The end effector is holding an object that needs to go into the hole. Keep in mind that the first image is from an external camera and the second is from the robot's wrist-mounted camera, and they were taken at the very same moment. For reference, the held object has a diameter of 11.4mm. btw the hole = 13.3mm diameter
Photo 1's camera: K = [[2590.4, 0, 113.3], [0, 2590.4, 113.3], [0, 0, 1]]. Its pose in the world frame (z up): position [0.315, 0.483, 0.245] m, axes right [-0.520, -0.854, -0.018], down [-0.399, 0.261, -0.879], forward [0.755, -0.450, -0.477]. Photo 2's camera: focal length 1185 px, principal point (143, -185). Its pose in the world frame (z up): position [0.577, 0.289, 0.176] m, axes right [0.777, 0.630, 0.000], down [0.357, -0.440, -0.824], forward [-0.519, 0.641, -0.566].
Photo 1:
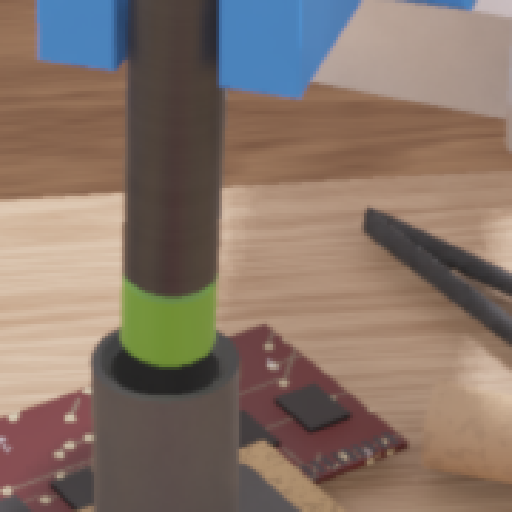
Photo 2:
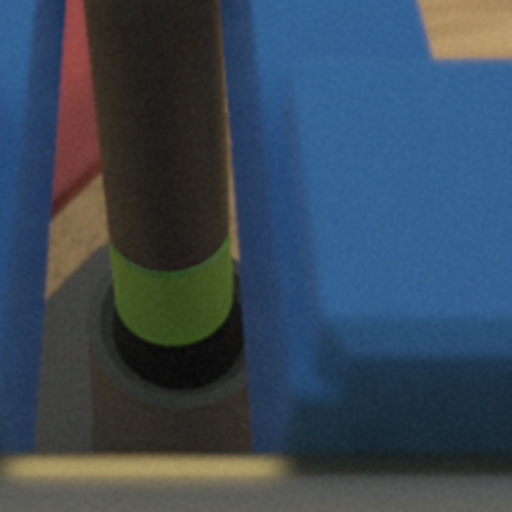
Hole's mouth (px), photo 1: (165, 359)
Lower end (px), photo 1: (167, 342)
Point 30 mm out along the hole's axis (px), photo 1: (162, 142)
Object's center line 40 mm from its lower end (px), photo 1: (177, 61)
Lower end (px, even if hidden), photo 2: (174, 299)
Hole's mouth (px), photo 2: (179, 319)
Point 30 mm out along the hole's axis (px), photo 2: (185, 111)
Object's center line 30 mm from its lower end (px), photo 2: (157, 67)
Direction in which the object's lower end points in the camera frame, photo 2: [0.06, 0.86, 0.50]
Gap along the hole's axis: 3 mm
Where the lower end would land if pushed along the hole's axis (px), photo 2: (174, 315)
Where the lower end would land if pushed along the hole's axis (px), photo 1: (168, 361)

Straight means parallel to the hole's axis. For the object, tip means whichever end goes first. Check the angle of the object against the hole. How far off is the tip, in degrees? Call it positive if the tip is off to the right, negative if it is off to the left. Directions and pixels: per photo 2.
+3.7°

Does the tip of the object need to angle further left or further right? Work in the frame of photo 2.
Further left

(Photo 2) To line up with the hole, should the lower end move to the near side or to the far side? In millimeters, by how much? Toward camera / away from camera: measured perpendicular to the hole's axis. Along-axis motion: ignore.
0 mm

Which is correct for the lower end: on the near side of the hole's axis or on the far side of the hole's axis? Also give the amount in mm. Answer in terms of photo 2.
0 mm

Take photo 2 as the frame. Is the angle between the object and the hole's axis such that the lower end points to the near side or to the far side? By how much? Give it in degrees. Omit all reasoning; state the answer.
Near side, 3.9 deg

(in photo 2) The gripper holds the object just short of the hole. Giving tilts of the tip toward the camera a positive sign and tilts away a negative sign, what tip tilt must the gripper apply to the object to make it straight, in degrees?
-3.9°
